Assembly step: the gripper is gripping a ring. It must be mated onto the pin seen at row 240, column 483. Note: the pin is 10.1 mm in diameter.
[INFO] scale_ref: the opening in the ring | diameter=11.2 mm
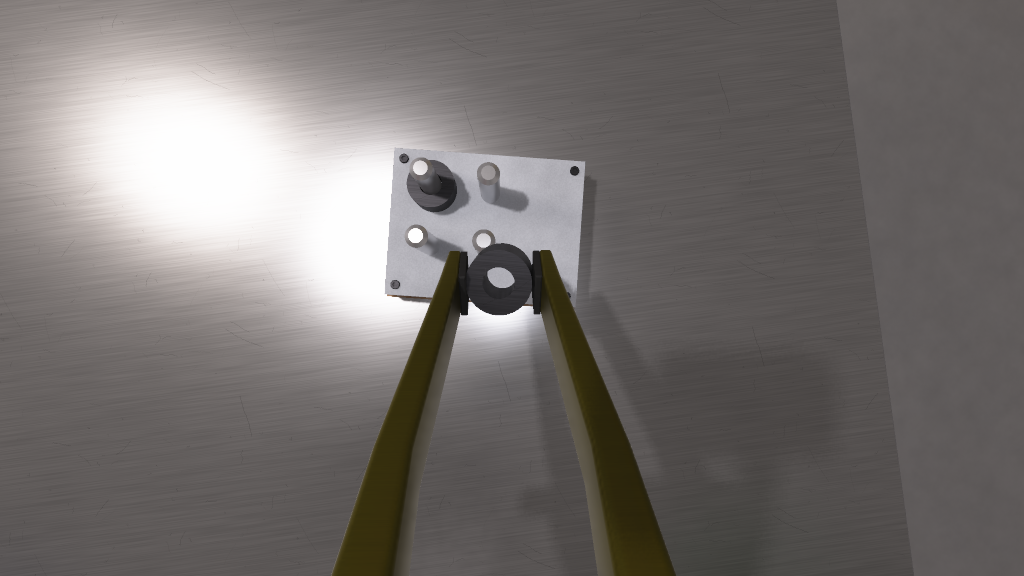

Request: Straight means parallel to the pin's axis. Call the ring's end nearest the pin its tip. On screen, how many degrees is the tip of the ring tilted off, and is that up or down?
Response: 13.7°, up
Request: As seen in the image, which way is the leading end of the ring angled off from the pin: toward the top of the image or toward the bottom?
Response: top
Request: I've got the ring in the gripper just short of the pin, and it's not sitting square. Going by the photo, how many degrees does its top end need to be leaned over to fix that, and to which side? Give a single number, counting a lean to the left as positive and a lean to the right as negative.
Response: -4.6°
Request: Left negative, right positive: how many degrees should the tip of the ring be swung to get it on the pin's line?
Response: -4.6°
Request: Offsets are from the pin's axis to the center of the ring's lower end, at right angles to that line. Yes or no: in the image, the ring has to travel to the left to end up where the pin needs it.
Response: Yes
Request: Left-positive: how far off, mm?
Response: -7.9 mm
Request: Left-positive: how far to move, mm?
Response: 7.9 mm
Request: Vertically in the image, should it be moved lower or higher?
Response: Higher
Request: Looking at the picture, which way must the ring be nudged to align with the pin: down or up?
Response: Up
